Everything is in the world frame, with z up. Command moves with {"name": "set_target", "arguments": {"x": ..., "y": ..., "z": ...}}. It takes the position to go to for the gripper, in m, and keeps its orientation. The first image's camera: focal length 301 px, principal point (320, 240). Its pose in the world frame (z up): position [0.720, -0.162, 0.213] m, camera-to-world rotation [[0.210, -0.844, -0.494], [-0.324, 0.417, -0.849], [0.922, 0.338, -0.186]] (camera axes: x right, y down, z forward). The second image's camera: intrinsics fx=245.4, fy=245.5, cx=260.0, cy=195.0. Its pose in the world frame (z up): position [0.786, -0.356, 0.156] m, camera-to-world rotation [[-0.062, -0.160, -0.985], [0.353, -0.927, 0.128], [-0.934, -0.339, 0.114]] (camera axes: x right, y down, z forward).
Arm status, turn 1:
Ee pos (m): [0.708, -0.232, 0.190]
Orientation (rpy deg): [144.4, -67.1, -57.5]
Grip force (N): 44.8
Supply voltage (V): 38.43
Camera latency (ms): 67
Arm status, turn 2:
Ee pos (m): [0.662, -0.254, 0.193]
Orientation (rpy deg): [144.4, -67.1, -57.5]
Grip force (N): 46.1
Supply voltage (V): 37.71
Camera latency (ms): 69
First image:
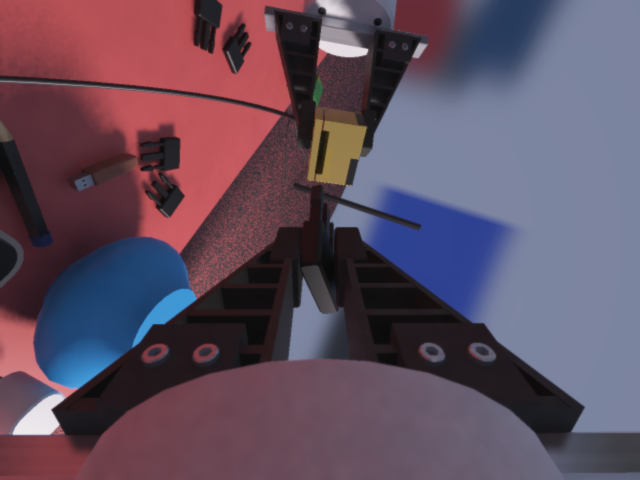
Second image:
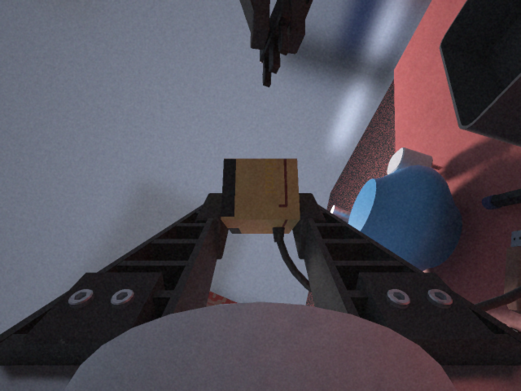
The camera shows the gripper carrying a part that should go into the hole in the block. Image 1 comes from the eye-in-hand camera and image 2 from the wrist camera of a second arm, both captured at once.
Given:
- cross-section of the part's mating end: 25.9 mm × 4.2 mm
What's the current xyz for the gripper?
[0.662, -0.254, 0.193]
